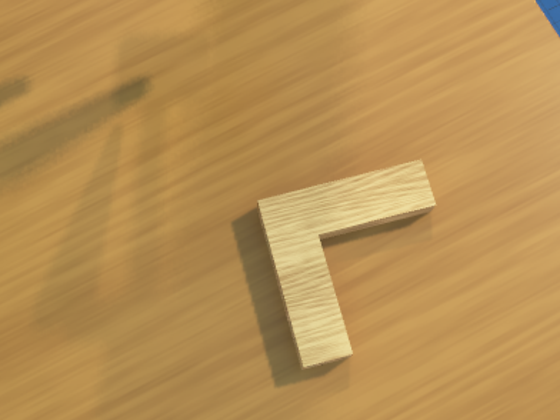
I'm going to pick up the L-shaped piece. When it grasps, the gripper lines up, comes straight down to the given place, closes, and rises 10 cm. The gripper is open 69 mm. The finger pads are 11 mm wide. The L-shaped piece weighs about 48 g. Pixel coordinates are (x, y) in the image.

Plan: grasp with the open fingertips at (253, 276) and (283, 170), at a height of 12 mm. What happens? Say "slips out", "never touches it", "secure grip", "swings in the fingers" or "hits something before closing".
slips out
